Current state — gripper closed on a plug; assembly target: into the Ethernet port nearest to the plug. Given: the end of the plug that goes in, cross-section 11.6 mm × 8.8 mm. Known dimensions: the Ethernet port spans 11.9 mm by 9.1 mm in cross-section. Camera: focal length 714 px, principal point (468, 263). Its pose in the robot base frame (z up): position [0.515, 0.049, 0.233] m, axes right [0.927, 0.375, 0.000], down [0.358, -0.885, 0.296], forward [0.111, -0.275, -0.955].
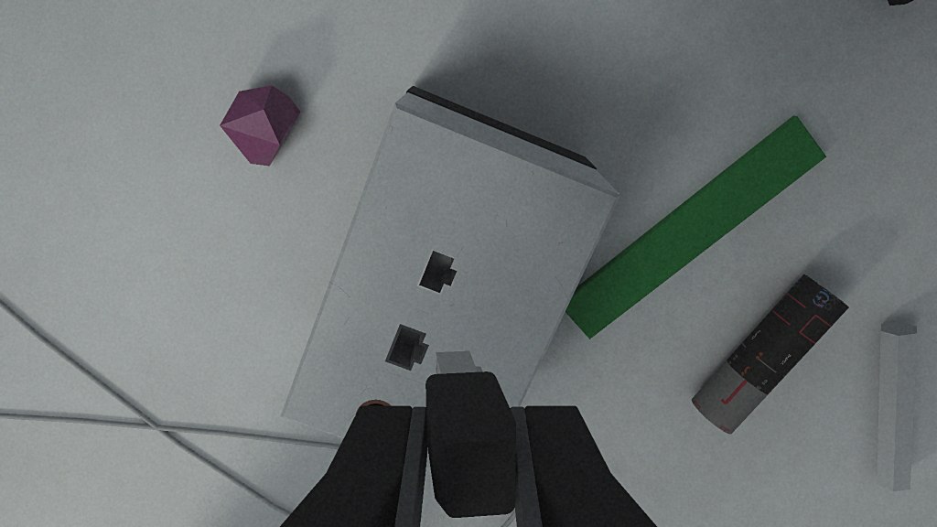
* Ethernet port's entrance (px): (436, 271)
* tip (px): (452, 379)
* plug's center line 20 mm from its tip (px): (464, 421)
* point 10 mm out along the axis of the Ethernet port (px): (435, 282)
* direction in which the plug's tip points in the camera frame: [-0.12, -0.20, 0.97]
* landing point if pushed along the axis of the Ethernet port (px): (458, 261)
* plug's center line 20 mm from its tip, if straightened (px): (450, 432)
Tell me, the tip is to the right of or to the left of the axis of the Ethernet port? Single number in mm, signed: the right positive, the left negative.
6.3
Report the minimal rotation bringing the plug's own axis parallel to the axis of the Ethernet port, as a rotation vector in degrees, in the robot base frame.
[8, -4, 0]
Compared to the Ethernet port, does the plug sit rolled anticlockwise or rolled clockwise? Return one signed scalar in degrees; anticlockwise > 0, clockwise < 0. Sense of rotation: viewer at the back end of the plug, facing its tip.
22
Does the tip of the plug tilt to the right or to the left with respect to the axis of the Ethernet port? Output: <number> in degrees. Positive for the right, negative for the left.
-6
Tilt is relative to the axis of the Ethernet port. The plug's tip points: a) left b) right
a
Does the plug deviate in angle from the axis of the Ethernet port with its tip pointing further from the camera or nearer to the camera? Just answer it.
further
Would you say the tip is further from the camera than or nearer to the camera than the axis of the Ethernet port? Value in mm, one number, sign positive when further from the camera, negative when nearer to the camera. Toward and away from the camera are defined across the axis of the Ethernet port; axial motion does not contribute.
-4.1
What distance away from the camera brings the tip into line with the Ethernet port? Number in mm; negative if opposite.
4.1
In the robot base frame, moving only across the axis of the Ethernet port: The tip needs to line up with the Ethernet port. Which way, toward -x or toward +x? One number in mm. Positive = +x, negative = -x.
-4.9
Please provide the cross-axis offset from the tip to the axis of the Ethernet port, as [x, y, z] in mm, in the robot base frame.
[-4.9, -5.7, 0.0]
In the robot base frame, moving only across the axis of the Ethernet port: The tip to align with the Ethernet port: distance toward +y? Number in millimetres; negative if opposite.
-5.7
